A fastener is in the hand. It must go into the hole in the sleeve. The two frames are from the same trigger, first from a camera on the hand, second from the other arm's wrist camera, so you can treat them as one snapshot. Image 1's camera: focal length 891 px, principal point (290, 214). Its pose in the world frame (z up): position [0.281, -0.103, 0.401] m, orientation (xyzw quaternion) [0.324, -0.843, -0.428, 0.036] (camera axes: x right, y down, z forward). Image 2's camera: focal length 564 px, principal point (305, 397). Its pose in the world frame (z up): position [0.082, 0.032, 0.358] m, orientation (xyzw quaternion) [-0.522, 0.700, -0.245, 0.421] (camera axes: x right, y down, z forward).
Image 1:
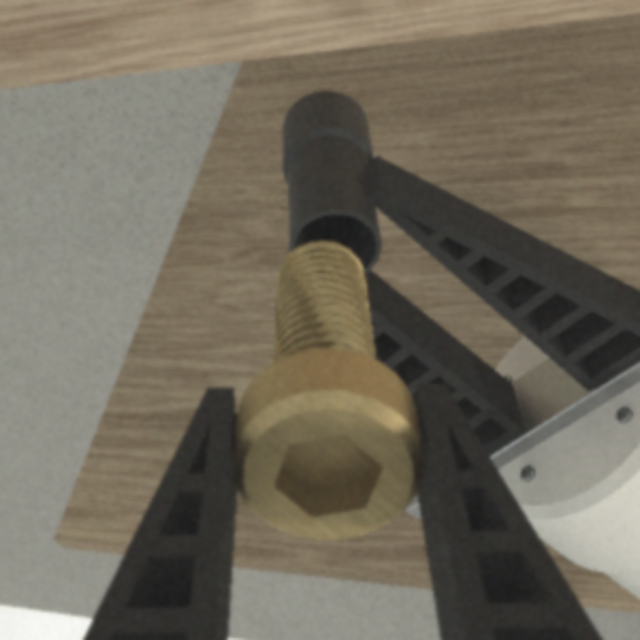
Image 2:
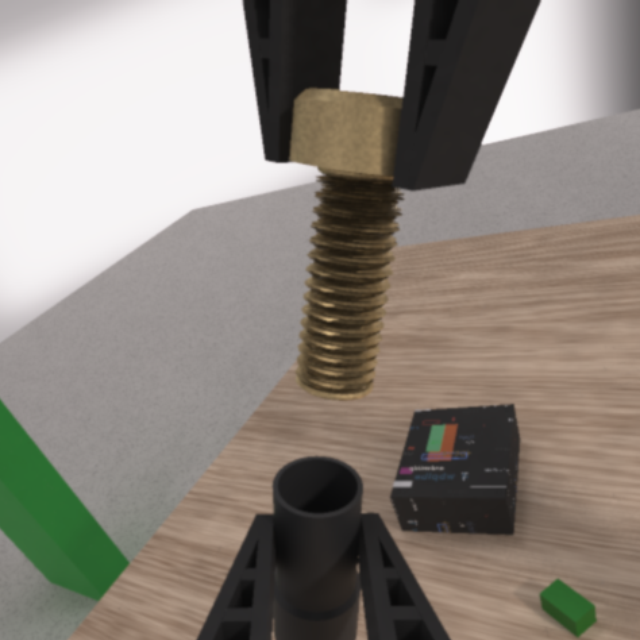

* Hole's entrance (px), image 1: (335, 247)
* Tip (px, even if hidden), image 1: (321, 278)
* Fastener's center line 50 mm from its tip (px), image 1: (326, 422)
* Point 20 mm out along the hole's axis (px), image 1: (339, 299)
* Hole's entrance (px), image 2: (317, 484)
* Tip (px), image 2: (333, 384)
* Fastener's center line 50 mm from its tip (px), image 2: (362, 169)
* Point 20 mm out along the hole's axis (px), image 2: (318, 421)
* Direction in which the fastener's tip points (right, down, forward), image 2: [-0.10, 0.89, 0.43]
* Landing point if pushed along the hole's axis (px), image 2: (331, 459)
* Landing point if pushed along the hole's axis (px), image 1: (317, 216)
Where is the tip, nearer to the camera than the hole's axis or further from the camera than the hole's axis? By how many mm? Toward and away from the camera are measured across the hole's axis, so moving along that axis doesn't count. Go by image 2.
Further, 10 mm
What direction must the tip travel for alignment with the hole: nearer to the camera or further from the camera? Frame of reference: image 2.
Nearer
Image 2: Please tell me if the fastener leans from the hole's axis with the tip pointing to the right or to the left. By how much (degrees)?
Left, 5.4 degrees
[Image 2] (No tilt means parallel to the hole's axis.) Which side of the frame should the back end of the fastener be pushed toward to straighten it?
Left
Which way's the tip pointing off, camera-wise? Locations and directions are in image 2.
Toward the camera.
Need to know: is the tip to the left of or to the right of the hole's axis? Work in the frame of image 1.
Left
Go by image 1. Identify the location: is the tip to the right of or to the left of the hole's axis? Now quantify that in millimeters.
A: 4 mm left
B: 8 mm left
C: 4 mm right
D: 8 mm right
A
